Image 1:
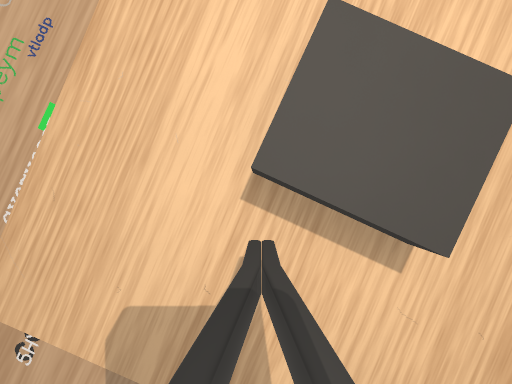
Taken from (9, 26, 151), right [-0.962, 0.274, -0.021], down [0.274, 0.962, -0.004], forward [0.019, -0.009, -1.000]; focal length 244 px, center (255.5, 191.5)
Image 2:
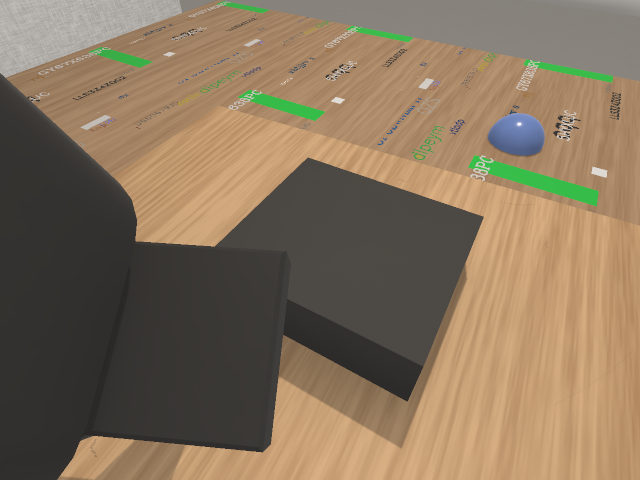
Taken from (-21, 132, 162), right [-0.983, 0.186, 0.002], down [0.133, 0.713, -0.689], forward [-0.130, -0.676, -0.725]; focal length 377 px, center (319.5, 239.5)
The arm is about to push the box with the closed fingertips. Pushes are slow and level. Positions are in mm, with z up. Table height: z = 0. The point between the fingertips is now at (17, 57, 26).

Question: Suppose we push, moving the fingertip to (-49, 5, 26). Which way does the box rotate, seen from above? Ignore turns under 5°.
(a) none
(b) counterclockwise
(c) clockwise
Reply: c
